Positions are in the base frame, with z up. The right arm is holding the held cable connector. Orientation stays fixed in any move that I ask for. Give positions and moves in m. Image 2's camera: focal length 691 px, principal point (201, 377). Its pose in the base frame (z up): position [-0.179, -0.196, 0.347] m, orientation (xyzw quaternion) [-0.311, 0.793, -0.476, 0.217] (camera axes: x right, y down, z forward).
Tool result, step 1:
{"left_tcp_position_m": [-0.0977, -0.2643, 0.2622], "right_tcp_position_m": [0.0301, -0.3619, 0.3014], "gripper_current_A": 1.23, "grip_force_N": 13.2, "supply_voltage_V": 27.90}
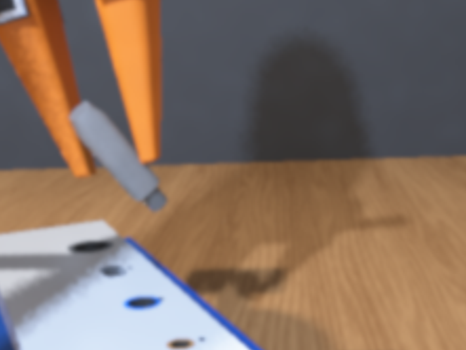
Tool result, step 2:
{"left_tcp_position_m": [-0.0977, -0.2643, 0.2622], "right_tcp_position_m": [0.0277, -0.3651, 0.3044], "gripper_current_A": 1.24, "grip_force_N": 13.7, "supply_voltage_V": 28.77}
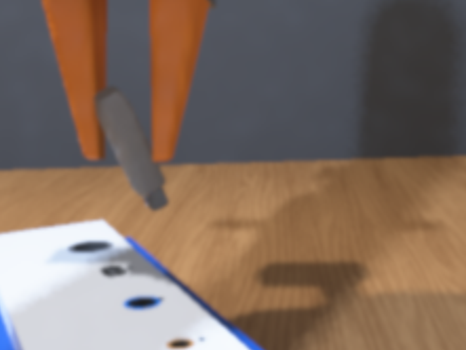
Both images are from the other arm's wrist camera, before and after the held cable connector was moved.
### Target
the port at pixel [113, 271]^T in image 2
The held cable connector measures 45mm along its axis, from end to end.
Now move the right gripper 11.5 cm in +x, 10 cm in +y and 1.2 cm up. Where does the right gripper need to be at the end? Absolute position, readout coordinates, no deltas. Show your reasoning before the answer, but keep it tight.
Now at [0.0277, -0.3651, 0.3044]
Move by [0.1150, 0.1000, 0.0120]
x: 0.0277 + 0.1150 = 0.1427
y: -0.3651 + 0.1000 = -0.2651
z: 0.3044 + 0.0120 = 0.3164
So: [0.1427, -0.2651, 0.3164]
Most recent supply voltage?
28.77 V
